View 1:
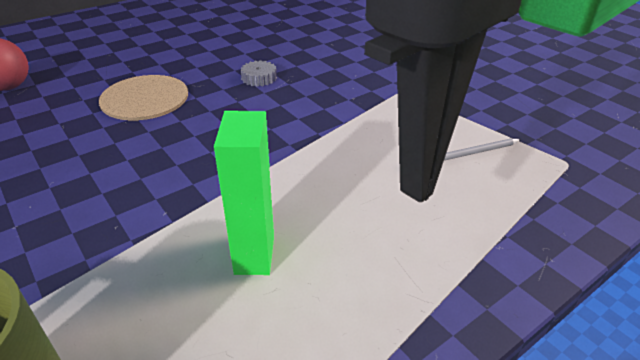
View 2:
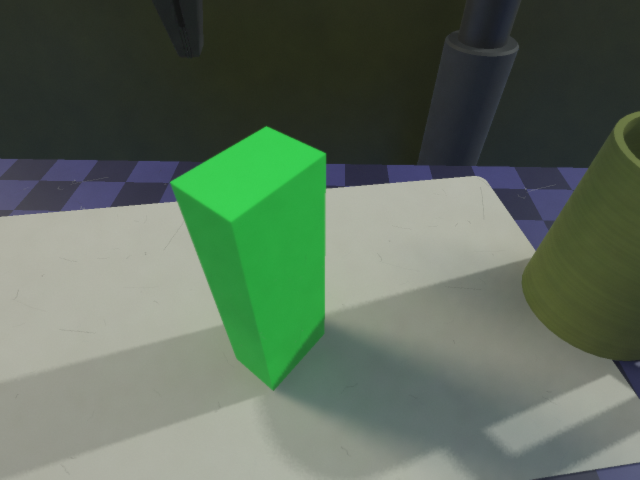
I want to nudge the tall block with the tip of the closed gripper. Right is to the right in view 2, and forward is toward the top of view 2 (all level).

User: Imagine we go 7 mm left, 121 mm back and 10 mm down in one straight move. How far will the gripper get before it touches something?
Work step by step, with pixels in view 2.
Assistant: Path of the gripper's tip: (191, 52) to (91, 223)
Height above the table: 116 mm to 106 mm
Nothing is in the way.
Answer: All the way
